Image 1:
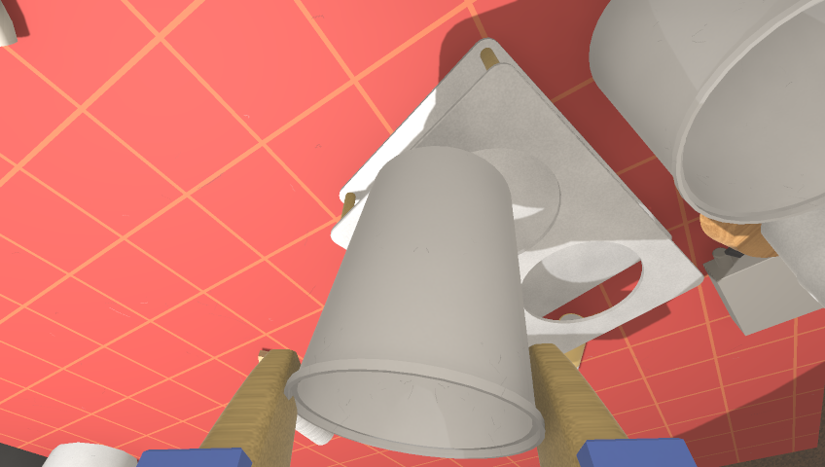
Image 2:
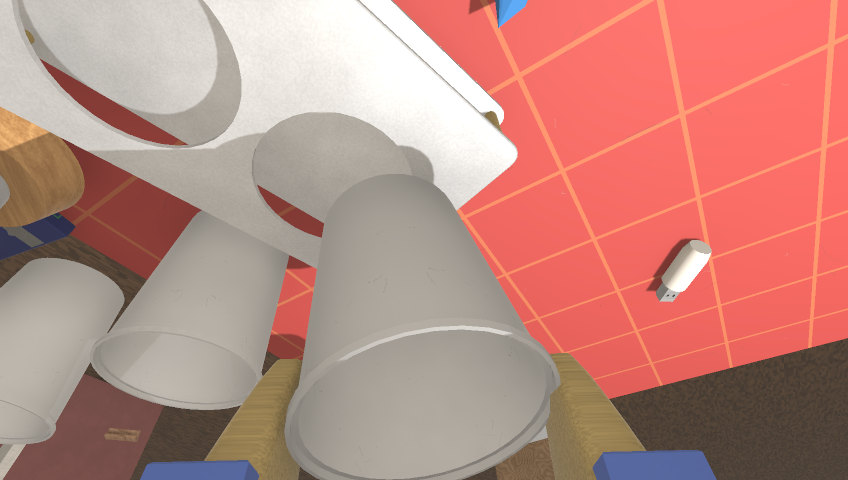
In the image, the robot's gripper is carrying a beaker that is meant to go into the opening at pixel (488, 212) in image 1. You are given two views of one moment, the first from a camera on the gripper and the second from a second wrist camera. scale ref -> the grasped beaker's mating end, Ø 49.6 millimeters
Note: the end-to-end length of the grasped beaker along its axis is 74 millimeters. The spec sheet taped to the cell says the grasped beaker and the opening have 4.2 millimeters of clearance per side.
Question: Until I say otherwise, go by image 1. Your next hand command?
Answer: Tilt the beaker's back end 10.8 deg to the right and 6.1 deg nearer to the camera, pivoting on its leading end. Shift the beaker 17.0 mm to the right and 18.2 mm further from the camera. Then push it straight in.
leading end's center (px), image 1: [440, 203]
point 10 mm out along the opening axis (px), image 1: [492, 228]
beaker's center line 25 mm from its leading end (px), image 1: [432, 258]
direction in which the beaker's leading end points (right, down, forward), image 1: [0.14, -0.74, 0.65]
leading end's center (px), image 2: [392, 235]
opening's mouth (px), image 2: [334, 186]
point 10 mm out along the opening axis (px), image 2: [330, 203]
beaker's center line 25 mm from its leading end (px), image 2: [400, 279]
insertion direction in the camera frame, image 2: [-0.02, -0.68, 0.73]
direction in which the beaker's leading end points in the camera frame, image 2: [-0.17, -0.56, 0.81]
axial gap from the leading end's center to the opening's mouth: 12.1 mm
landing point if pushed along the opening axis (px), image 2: [393, 214]
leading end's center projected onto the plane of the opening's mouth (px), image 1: [437, 184]

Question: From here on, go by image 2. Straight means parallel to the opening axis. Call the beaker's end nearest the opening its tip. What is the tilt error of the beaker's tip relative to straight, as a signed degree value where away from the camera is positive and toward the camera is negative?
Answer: +10.2°

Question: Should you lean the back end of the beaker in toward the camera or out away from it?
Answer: away
